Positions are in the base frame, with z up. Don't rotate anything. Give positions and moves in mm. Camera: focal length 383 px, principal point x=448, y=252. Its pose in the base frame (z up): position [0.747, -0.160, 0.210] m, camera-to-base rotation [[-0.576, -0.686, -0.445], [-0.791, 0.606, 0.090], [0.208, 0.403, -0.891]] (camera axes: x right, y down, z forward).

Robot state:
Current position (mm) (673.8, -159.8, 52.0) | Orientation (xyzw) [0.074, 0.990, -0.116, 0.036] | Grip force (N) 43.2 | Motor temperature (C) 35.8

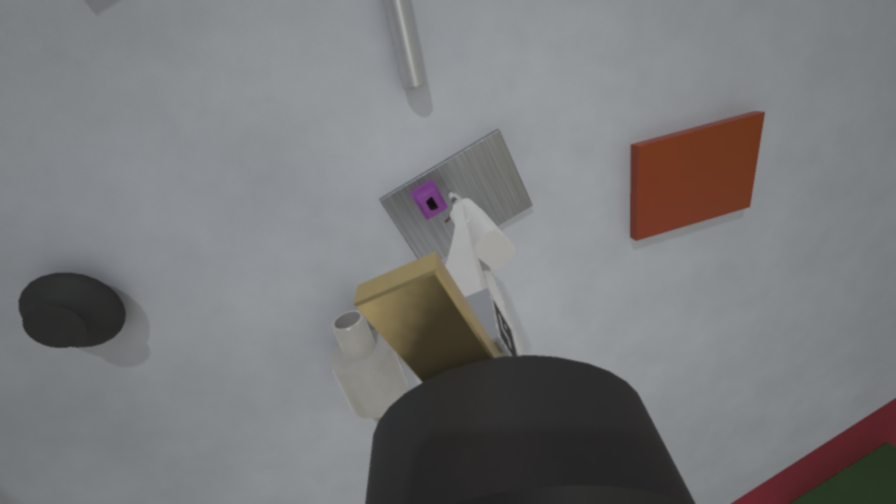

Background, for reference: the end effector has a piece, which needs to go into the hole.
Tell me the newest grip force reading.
43.2 N
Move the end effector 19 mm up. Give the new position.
(673.8, -159.8, 71.0)
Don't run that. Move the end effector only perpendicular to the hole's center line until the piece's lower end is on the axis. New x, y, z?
(675.3, -148.0, 52.0)
